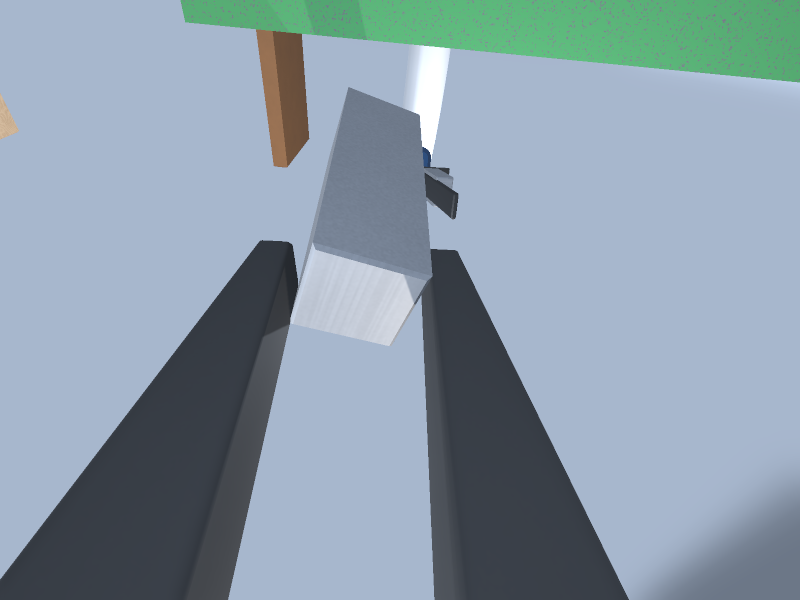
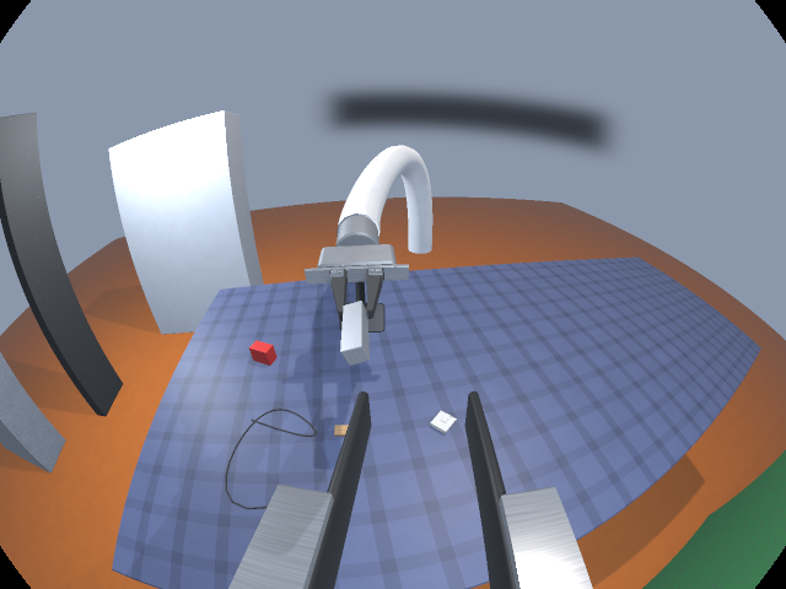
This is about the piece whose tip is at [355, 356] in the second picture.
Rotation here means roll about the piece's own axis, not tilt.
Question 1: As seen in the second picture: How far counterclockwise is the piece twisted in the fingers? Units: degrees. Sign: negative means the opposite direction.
+17
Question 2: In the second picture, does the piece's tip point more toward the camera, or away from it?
toward
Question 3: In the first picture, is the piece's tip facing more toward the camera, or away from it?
away
